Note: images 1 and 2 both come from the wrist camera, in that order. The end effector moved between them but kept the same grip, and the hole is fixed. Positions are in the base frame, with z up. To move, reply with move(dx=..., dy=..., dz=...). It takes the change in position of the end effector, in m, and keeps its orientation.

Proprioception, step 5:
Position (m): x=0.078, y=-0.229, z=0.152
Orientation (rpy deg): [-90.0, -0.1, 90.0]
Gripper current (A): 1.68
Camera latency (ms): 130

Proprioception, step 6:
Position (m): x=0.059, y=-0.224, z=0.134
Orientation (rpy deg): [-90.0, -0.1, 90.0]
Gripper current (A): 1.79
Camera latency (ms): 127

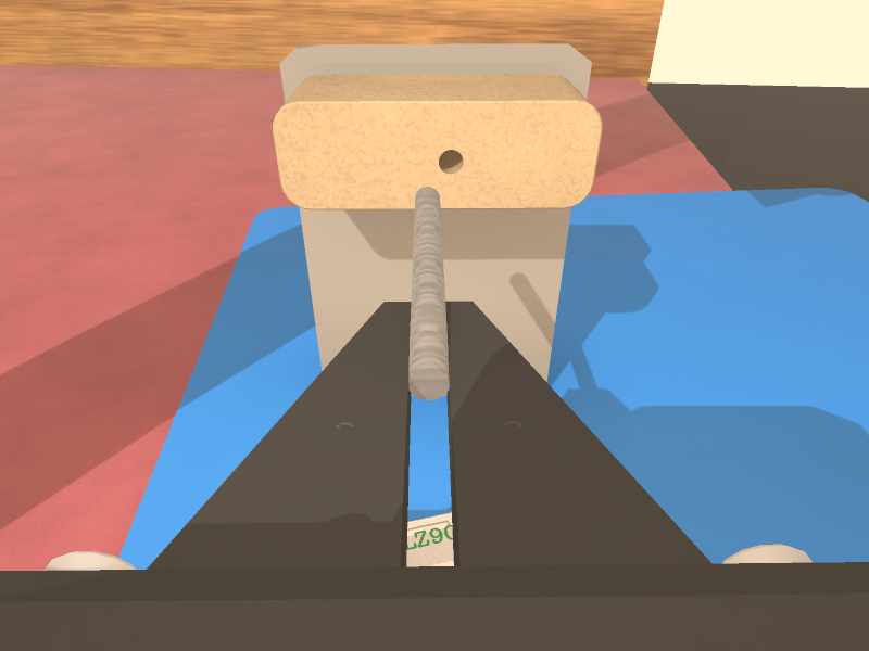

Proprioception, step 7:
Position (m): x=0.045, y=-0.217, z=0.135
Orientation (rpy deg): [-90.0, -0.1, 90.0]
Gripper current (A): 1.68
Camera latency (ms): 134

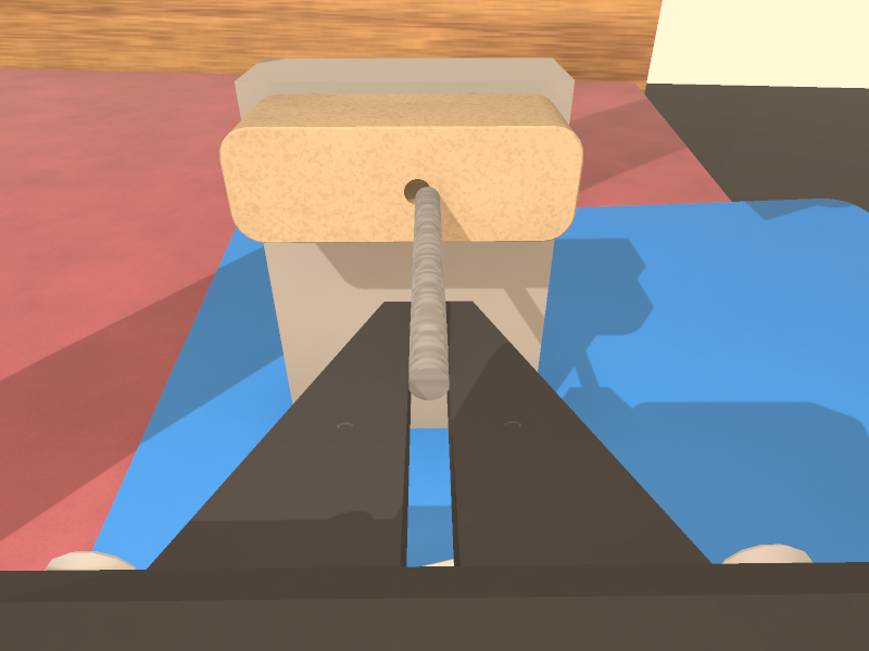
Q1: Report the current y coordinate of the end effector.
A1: -0.217 m

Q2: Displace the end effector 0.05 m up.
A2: move(dx=0.000, dy=0.000, dz=0.050)

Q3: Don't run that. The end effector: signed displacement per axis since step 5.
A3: x=-0.033, y=0.012, z=-0.017
